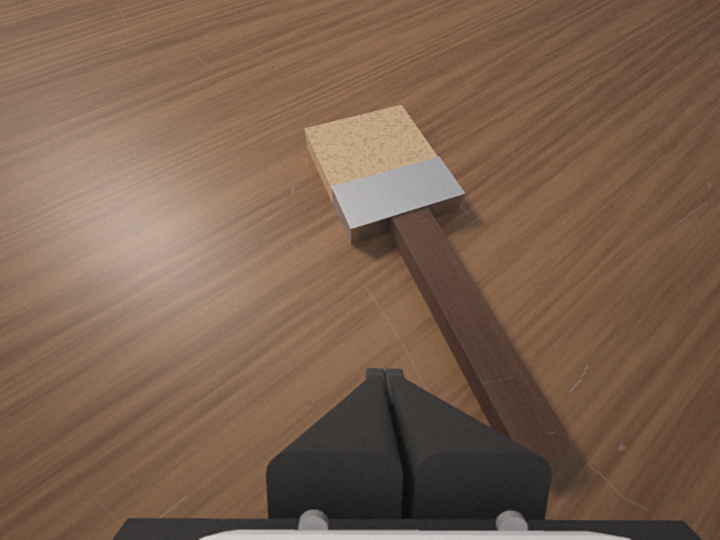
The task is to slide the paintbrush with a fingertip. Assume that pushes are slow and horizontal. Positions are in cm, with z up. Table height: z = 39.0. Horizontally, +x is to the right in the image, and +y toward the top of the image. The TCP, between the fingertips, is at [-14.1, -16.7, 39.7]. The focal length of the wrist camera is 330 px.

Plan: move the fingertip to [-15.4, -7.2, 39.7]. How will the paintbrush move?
It slides, and turns clockwise by about 20° (seen from above).

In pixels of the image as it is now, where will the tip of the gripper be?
[350, 185]

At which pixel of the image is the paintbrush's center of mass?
[404, 213]
